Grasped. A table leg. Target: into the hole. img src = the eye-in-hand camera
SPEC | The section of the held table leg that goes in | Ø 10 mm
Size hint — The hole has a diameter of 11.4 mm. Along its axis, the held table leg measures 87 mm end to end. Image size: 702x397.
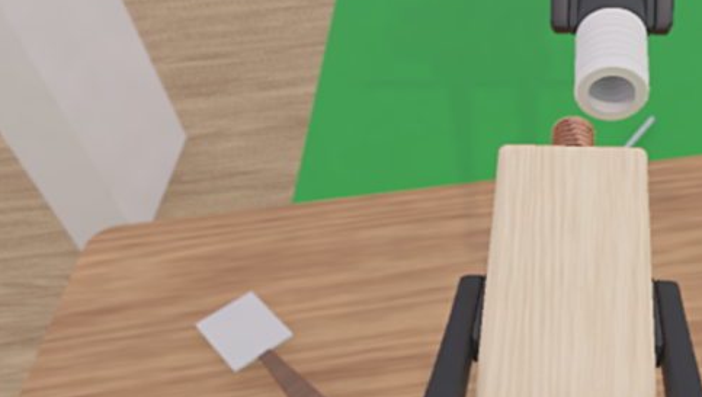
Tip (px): [573, 131]
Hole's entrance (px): [611, 94]
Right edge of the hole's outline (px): [636, 94]
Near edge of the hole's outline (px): [612, 75]
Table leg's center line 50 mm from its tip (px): [567, 316]
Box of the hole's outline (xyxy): [587, 75, 636, 112]
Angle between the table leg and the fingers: 23.6 degrees
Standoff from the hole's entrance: 9.1 mm
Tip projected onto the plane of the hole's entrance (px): [574, 103]

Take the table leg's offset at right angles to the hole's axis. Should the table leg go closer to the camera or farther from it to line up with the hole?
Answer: Closer

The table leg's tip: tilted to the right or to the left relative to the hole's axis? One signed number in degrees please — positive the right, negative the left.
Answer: 0.0

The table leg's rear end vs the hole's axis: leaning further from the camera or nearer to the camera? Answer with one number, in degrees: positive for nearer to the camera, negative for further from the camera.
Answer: 0.0
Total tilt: 0.0 degrees
